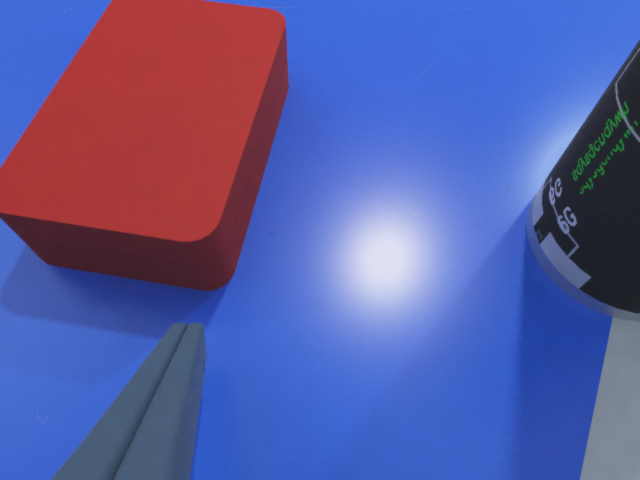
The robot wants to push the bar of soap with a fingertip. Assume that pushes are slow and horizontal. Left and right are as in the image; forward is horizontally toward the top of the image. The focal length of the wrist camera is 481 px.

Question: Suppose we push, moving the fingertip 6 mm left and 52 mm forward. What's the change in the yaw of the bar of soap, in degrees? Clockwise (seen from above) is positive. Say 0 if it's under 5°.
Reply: -8
